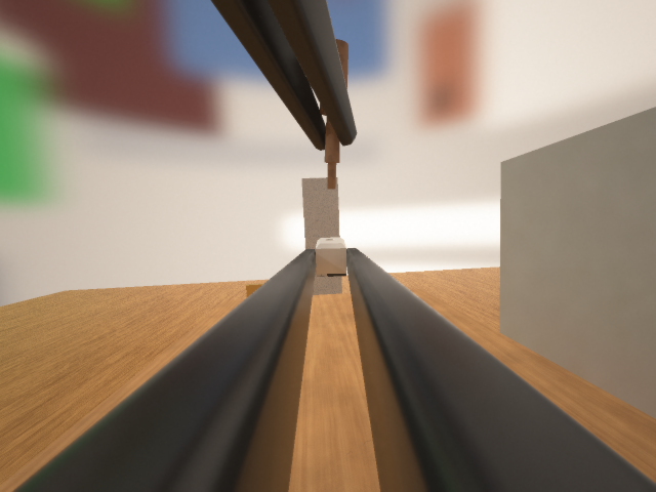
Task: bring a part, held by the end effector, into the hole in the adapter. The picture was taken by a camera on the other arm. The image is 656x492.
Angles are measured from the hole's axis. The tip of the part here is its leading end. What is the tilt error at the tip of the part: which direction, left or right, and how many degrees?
Left, 3°

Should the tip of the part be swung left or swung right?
It should be swung right.

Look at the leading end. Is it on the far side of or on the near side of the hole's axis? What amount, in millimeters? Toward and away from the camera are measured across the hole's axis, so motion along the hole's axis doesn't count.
Unclear from this view: somewhere between 6 mm to the near side and 4 mm to the far side. I'd look again from closer, or from another side.

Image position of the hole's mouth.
[329, 239]

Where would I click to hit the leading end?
[331, 188]

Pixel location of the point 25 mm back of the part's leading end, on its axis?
[332, 131]

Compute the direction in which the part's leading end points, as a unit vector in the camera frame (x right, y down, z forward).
[-0.02, 0.96, 0.28]

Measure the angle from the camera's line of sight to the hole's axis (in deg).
77 degrees

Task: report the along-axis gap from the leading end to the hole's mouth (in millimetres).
25 mm

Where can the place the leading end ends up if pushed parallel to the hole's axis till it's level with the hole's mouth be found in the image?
[332, 240]

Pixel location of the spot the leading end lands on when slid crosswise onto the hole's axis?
[328, 188]
